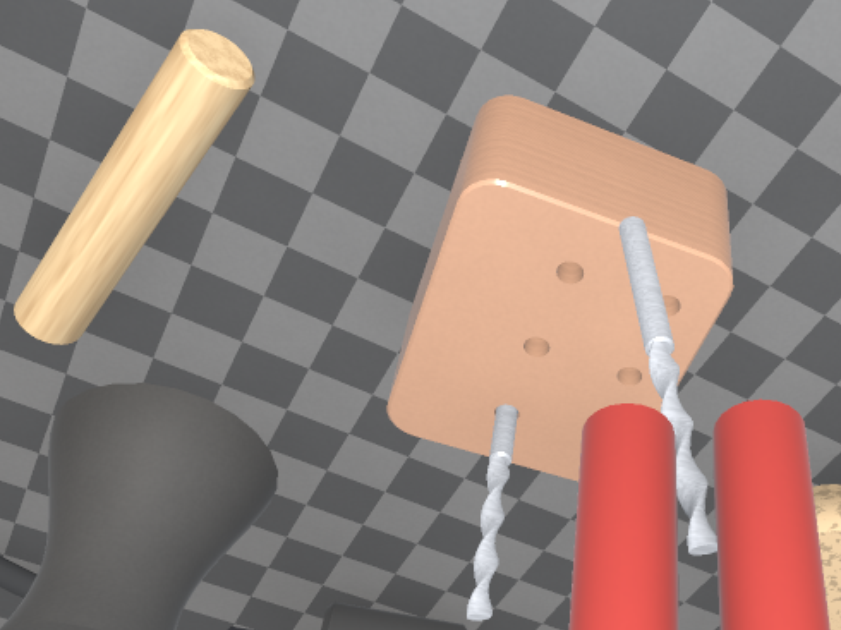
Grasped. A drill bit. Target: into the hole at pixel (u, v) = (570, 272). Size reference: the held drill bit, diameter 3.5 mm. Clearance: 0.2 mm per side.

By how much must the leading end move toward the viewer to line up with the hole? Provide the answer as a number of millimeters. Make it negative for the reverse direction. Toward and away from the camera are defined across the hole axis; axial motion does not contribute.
-15.2
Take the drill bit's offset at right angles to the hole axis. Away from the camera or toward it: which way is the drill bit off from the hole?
toward
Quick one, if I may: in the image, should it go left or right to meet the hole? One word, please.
left
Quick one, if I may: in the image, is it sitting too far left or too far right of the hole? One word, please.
right
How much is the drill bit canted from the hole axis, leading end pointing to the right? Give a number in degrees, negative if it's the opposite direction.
-9
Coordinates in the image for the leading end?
[631, 226]
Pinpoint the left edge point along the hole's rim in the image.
[556, 271]
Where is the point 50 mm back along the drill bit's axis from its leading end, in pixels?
[699, 521]
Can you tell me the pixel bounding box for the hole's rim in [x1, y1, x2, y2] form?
[556, 261, 583, 283]
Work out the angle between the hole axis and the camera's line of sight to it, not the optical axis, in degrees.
37°
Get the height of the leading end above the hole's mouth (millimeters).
9.3 mm
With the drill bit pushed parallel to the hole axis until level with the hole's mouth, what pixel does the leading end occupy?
[633, 186]
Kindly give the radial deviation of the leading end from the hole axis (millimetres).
17.1 mm
